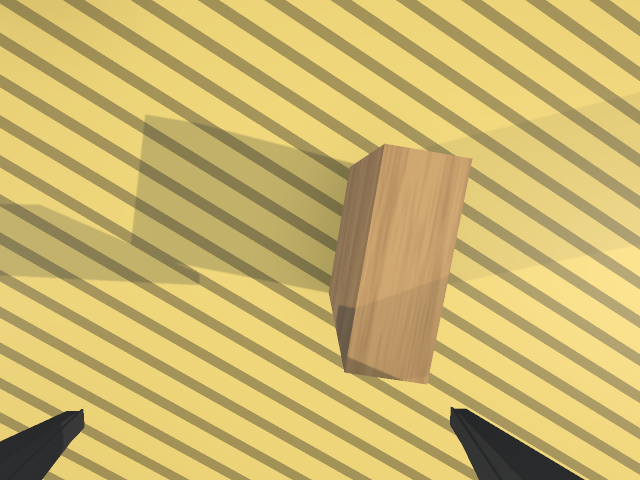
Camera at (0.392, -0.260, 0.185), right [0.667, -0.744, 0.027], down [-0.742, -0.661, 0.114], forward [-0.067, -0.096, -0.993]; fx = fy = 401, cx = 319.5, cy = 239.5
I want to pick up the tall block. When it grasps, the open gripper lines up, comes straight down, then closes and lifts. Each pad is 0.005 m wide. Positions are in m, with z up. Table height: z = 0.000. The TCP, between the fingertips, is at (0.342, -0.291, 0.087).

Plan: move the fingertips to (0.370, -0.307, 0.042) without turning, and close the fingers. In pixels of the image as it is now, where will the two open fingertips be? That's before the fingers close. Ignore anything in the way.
(236, 322) and (491, 322)

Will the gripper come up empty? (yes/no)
no

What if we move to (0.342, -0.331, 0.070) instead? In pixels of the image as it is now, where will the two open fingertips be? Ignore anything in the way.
(218, 466) and (522, 463)

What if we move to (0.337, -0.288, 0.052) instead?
(125, 366) and (399, 365)

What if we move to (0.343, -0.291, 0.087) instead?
(87, 415) and (453, 412)
